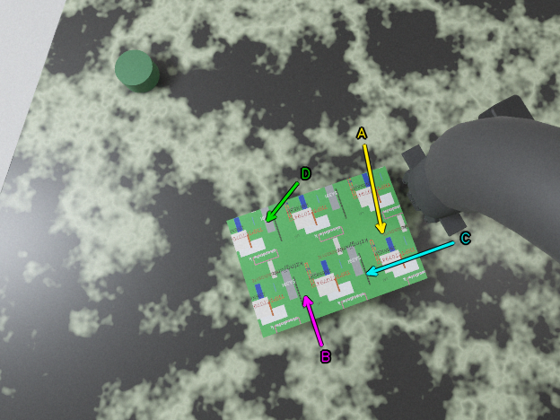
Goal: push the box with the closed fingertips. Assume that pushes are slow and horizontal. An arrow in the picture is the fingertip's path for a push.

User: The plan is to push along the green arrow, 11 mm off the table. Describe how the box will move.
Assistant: It slides, and turns counterclockwise by about 15° (seen from above).
